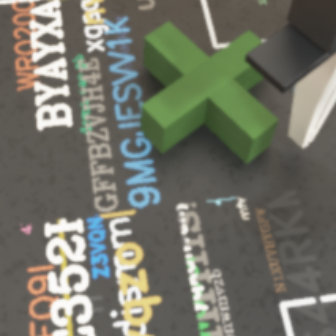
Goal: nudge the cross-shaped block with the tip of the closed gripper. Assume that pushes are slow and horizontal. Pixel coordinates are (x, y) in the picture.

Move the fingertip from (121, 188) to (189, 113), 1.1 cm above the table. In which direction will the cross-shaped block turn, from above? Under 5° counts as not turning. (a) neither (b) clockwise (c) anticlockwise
a
